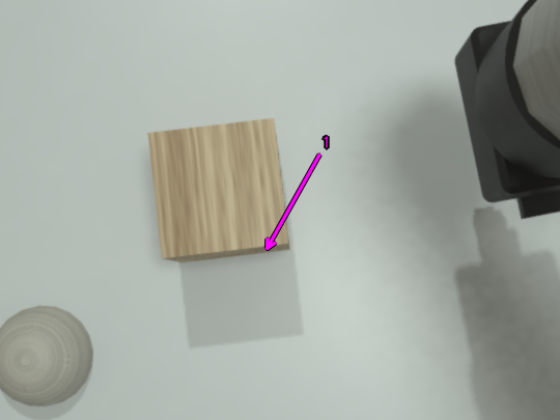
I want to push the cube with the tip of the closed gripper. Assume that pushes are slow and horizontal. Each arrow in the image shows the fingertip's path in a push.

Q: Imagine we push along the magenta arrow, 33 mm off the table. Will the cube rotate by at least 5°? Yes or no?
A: Yes
